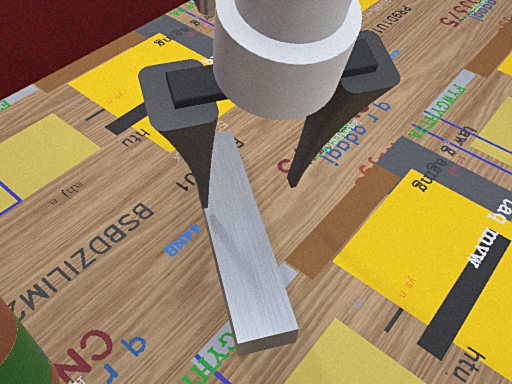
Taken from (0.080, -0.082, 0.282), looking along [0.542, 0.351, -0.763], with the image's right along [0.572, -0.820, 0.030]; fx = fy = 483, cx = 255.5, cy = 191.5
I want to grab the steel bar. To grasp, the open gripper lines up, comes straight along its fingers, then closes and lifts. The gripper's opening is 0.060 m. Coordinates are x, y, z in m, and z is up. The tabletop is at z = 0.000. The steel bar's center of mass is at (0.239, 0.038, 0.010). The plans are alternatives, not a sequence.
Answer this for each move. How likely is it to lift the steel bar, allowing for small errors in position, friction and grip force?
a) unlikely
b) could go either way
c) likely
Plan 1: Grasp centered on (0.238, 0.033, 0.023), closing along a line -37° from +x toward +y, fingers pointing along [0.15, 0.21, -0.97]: a
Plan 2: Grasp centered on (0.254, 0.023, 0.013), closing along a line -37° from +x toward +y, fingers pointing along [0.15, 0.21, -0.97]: a
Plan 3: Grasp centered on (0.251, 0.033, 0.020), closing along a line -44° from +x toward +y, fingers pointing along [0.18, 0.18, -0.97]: b
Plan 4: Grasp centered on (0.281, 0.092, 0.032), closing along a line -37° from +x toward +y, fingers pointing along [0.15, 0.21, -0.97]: a
